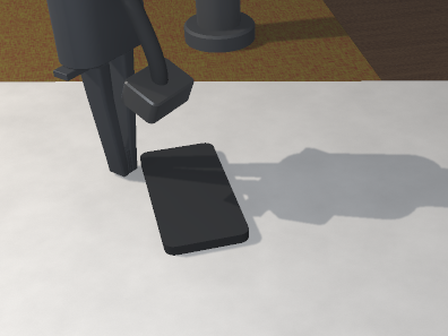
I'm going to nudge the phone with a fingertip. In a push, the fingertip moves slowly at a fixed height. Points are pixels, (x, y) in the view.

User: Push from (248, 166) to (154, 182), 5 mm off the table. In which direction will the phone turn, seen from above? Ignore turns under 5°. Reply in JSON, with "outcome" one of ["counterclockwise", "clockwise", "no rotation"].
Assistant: {"outcome": "counterclockwise"}
